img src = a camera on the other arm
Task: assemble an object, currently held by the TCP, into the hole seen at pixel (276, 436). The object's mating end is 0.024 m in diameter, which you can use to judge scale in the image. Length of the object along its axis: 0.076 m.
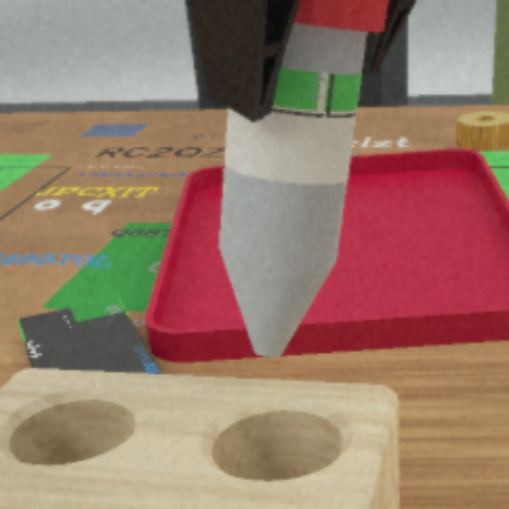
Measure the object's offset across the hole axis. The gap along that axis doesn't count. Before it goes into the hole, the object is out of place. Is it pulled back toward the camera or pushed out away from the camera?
Pushed out
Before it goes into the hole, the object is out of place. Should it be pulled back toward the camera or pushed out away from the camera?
Pulled back
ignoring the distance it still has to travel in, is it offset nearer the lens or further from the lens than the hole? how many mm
further from the lens, 21.9 mm
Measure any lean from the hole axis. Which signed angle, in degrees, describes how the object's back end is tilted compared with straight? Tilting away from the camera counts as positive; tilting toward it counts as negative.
+6°
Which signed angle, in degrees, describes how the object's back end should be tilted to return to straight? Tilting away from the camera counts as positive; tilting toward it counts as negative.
-6°
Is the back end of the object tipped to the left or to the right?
right
